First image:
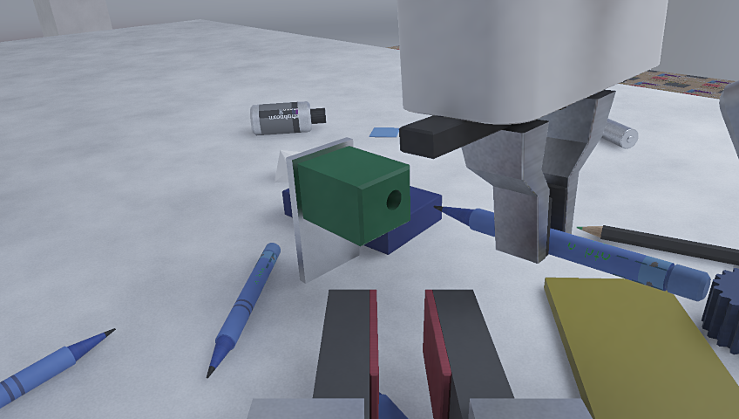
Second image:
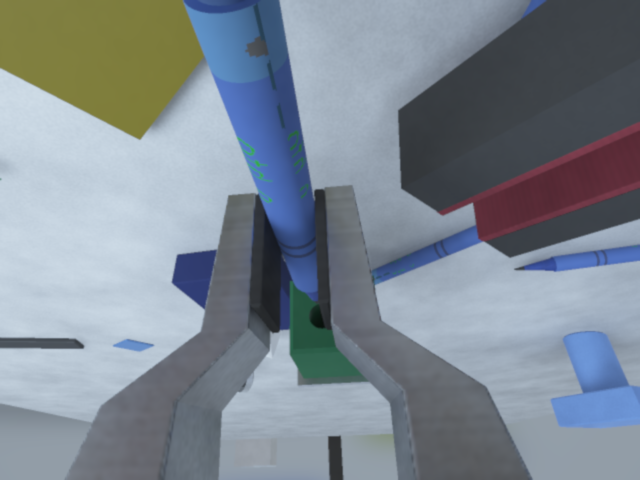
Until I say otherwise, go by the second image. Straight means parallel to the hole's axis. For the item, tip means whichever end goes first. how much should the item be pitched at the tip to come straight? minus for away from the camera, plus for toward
+3.2°
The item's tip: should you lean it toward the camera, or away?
toward
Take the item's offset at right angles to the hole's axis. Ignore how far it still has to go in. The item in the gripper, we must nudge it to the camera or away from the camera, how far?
Away from the camera, 3.6 mm.
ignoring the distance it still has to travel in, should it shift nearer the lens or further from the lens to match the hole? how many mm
further from the lens, 3.6 mm
